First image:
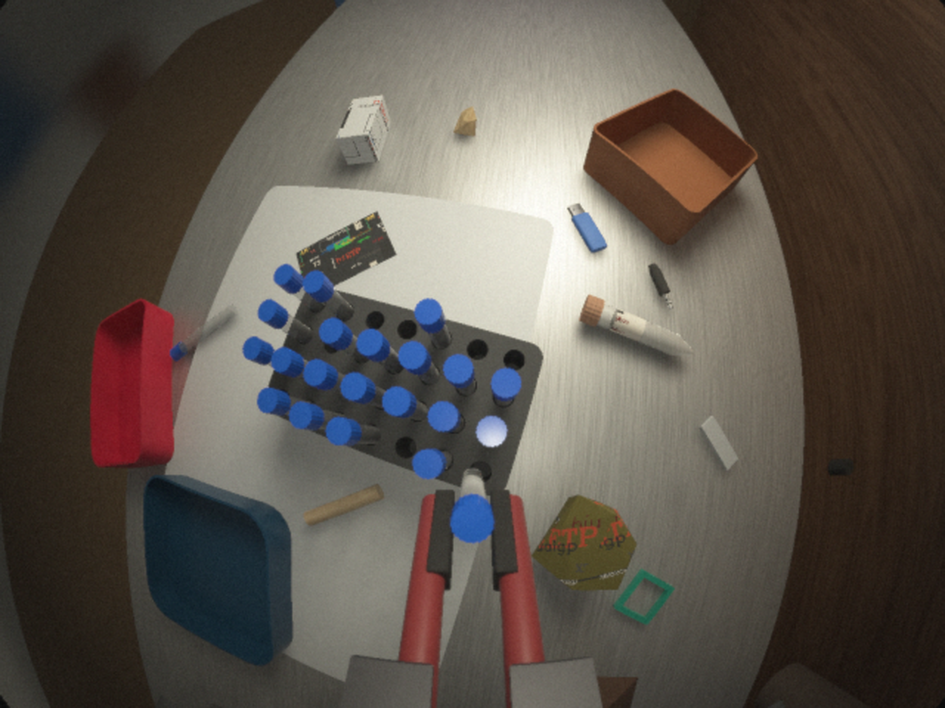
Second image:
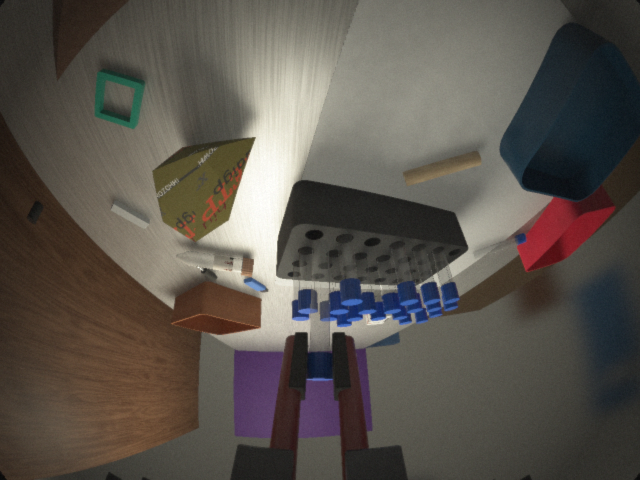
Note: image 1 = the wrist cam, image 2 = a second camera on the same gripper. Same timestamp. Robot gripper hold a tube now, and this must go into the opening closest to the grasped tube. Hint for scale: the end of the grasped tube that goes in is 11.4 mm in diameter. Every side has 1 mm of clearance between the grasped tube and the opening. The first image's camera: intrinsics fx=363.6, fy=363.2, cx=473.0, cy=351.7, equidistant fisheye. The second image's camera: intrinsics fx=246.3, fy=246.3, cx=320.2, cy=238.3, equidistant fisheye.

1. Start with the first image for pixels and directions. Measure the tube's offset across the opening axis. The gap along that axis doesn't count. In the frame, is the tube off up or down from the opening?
down
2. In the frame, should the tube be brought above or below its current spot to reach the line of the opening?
Above
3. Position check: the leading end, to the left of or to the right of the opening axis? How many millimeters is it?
4 mm left
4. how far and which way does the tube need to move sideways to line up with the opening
4 mm right
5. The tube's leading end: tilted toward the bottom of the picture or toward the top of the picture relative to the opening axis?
Up
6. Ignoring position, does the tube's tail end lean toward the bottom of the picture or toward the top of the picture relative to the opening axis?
Down
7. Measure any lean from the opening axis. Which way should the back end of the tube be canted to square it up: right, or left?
It should be canted left.
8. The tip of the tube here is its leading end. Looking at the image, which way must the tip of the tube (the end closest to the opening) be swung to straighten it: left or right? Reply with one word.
right
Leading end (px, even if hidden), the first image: (472, 477)
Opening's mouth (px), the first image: (480, 472)
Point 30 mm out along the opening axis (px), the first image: (478, 476)
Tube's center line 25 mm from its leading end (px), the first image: (472, 486)
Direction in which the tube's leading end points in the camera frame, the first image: [0.00, 0.17, 0.99]
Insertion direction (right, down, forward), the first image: [0.06, 0.25, 0.97]
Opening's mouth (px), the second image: (314, 234)
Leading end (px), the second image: (320, 244)
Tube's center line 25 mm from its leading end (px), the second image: (320, 276)
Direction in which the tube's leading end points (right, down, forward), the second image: [0.00, -0.80, 0.60]
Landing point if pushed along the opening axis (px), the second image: (319, 232)
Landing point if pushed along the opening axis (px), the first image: (473, 476)
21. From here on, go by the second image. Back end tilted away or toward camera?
toward
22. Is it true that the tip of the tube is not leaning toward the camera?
Yes
